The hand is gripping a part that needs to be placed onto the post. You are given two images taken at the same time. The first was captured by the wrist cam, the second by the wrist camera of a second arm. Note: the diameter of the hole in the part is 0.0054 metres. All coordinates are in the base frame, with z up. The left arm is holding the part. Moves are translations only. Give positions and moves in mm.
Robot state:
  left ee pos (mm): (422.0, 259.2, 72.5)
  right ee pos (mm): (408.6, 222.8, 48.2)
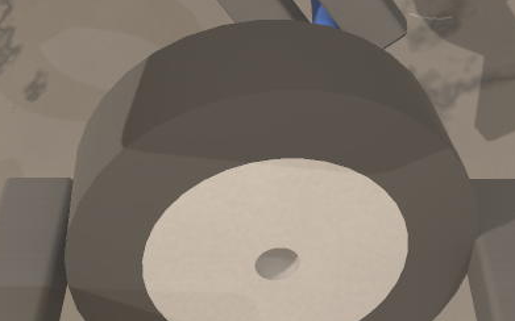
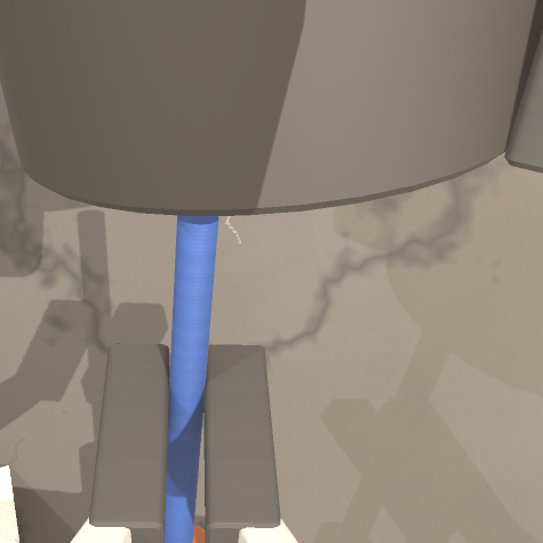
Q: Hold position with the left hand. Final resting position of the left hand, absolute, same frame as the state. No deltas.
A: (422.0, 259.2, 72.5)
